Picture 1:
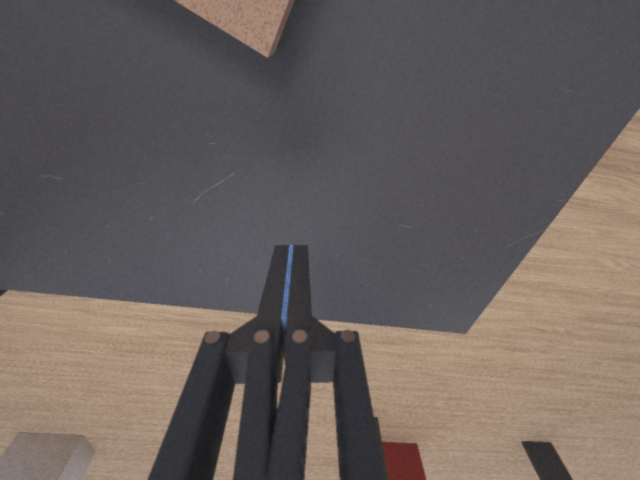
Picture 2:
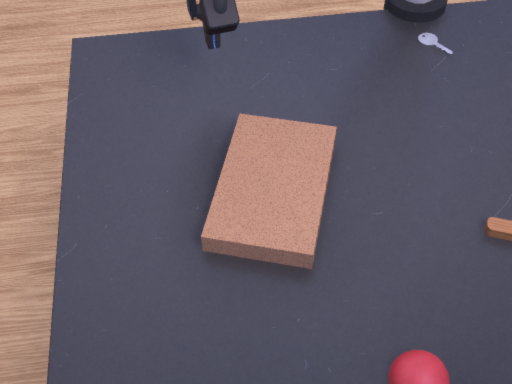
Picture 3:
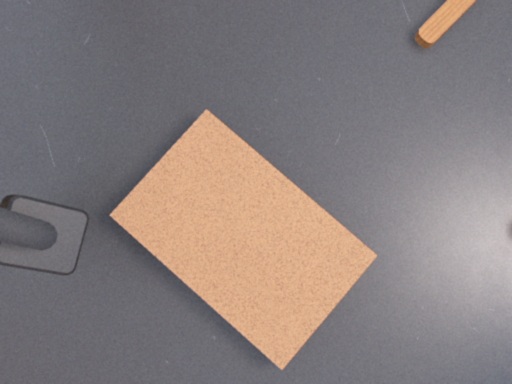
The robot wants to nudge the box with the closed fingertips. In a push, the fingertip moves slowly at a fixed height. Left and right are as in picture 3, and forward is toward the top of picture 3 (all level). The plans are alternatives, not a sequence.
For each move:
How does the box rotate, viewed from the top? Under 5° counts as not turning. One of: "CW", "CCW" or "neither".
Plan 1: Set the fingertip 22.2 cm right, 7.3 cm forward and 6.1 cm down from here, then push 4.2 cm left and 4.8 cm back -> CCW
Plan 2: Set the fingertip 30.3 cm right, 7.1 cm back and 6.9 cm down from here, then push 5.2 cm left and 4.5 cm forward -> CCW
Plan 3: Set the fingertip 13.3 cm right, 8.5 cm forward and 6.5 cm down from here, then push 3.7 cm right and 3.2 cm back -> CW
